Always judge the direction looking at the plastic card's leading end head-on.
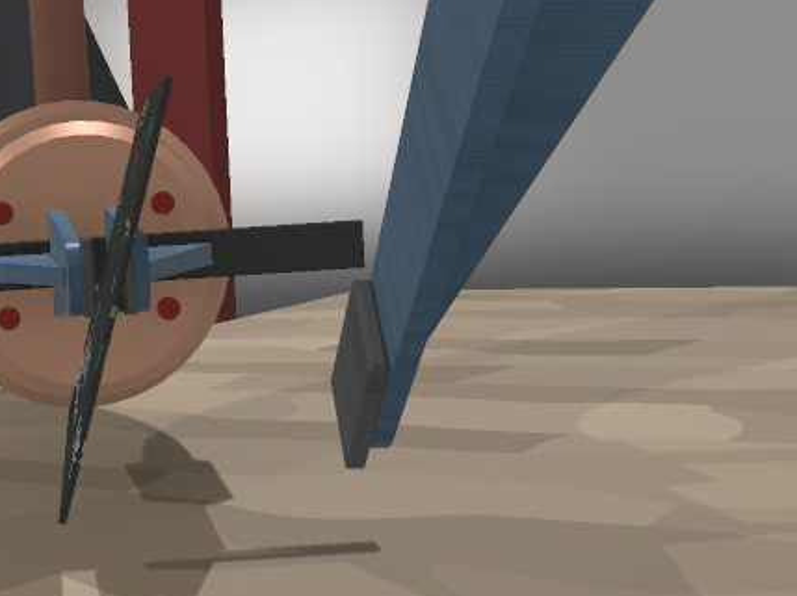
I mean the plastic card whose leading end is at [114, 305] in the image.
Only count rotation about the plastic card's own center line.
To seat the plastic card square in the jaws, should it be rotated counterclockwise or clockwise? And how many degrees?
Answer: 16.7 deg counterclockwise
